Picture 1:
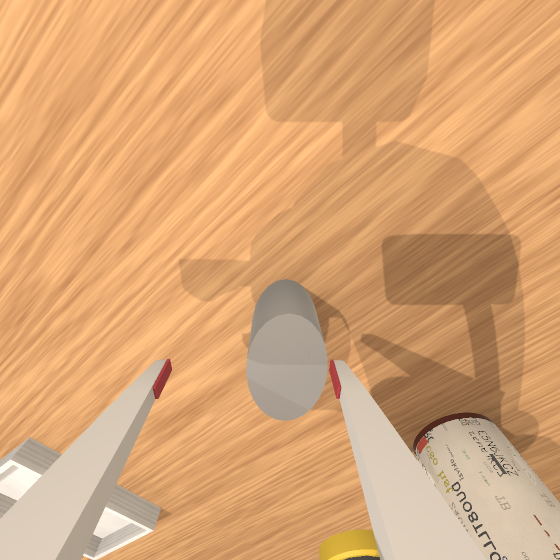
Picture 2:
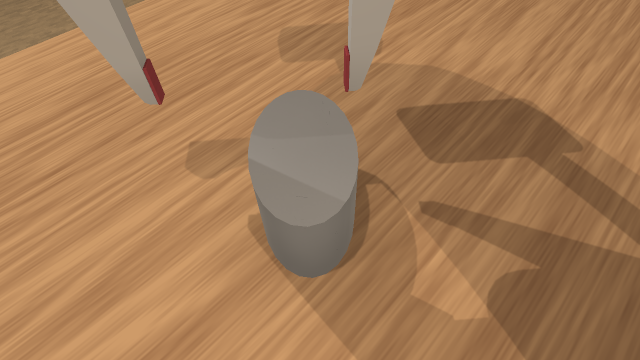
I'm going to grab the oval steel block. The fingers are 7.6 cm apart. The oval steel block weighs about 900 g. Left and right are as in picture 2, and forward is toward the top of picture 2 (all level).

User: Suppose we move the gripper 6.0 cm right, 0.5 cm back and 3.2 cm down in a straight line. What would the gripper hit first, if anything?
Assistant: The oval steel block
